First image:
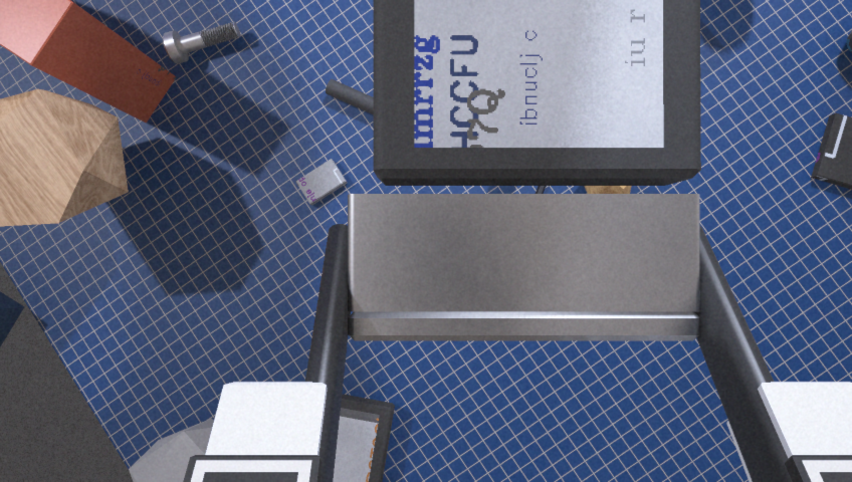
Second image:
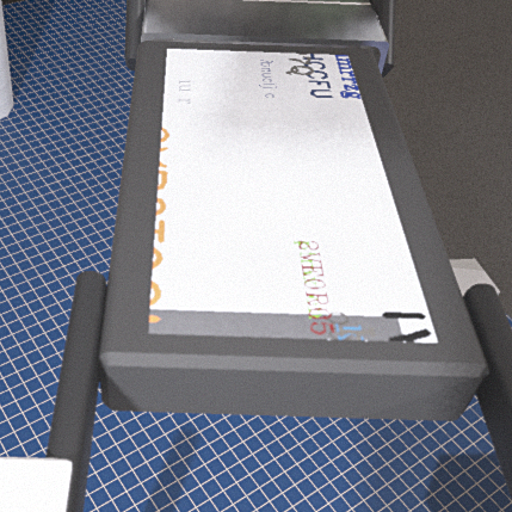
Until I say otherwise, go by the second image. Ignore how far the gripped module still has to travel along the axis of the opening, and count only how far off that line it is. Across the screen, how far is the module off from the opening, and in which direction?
2 mm to the left
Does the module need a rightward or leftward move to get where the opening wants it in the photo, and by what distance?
Rightward, 2 mm
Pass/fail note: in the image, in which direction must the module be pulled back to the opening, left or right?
Right
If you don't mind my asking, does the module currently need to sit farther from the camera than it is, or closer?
farther
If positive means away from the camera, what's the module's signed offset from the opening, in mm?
-2 mm
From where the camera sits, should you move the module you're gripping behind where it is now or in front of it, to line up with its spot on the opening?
Behind
